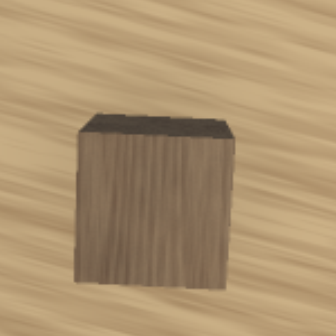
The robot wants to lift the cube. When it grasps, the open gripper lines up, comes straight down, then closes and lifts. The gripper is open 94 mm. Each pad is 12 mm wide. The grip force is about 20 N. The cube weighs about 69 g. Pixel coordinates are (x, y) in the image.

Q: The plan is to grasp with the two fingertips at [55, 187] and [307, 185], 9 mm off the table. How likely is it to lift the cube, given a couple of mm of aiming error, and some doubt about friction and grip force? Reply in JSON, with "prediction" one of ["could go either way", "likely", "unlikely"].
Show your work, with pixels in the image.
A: Way in: clear.
The fingers overlap it by 40 mm from their tips.
Width at the pads: 48 mm
Once gripped, the pads press on it head-on.
Weight: about 69 g
Center of mass: [155, 194], 1 mm horizontally from the middle of where it's gripped
The pads can hold that.
Answer: {"prediction": "likely"}
